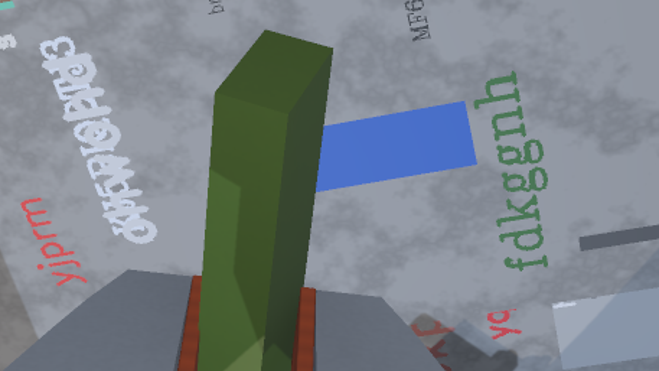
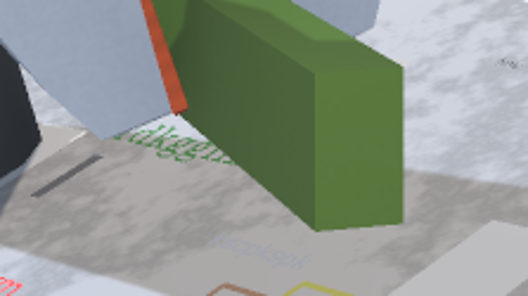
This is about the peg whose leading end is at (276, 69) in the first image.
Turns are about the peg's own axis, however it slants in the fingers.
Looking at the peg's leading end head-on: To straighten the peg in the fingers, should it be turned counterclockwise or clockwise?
Counterclockwise
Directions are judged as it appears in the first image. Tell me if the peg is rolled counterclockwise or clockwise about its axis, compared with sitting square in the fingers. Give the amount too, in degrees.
Clockwise, 18°
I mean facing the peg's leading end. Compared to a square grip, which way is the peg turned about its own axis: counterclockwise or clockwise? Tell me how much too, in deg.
Clockwise, 18°
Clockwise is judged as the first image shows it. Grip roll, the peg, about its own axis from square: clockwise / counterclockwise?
Clockwise
